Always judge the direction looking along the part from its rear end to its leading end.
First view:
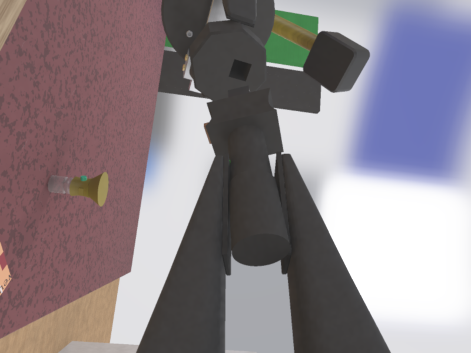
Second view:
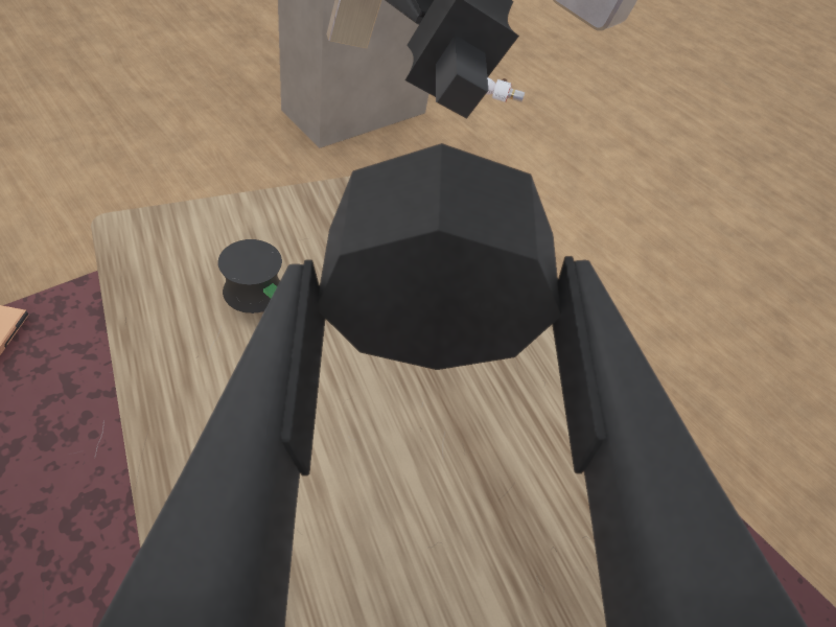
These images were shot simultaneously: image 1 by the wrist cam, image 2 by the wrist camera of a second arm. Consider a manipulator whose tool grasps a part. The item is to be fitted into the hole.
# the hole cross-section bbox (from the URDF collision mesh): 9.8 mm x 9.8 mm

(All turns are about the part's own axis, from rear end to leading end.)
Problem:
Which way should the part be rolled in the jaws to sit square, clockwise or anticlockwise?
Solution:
clockwise
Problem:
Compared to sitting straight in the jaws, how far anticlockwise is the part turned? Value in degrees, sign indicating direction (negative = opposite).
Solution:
+11
